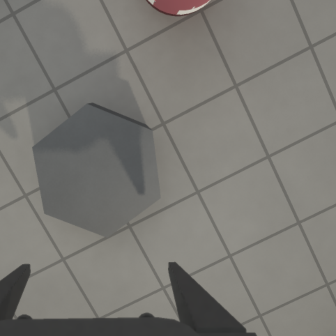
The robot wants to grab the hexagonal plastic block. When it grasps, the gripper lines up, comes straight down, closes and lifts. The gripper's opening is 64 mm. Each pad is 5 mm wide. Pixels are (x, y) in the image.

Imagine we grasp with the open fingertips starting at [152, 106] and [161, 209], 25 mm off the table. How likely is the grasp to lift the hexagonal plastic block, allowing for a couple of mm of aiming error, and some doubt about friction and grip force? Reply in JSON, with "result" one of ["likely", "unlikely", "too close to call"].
{"result": "too close to call"}
